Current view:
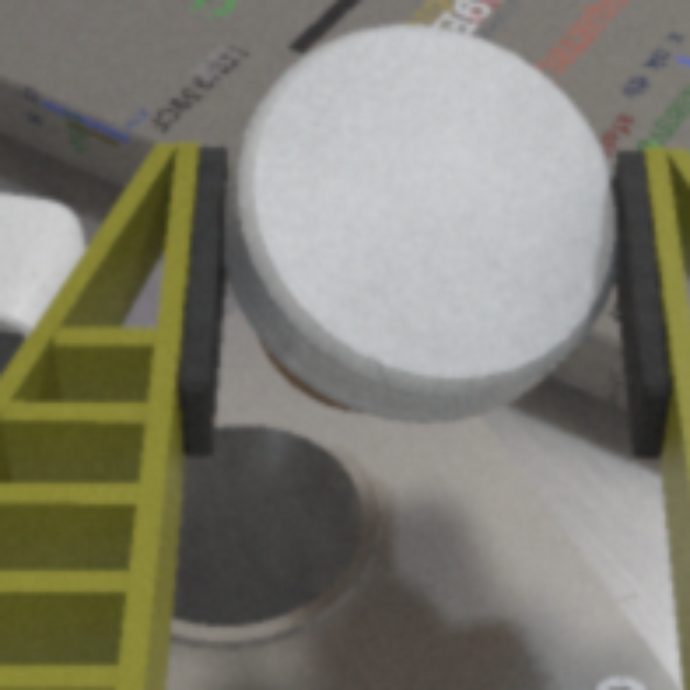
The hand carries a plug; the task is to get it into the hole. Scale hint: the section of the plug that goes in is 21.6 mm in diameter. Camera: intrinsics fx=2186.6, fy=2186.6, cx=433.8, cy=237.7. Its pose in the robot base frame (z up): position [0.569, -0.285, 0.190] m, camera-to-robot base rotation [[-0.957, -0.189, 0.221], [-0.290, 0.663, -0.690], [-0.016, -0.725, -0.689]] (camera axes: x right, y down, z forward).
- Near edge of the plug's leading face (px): (357, 412)

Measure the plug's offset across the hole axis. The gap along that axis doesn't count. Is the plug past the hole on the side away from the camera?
Yes
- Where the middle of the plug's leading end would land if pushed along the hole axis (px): (366, 426)

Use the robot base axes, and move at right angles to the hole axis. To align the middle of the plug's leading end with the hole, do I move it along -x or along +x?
+x

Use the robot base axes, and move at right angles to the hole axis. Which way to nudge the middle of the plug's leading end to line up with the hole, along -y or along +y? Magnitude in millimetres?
+y, 13 mm
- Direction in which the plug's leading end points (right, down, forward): [-0.28, 0.37, 0.89]

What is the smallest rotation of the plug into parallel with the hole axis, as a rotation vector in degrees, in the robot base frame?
[17, 24, 0]

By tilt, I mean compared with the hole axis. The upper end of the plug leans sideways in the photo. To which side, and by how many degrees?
Right, 14°

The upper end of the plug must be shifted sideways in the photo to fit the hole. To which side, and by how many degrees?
Left, 14°
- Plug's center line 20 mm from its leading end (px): (424, 217)

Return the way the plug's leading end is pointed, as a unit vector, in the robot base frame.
[0.40, -0.29, -0.87]
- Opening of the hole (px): (234, 521)
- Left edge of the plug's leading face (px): (250, 306)
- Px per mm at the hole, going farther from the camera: 9.0
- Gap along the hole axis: 15 mm
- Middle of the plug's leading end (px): (359, 305)

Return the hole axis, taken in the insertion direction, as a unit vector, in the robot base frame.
[0.00, 0.00, -1.00]
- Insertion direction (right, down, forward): [0.02, 0.72, 0.69]

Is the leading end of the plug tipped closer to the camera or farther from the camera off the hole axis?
Farther

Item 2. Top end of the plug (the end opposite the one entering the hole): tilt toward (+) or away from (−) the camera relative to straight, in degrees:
26°
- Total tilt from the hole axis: 29°
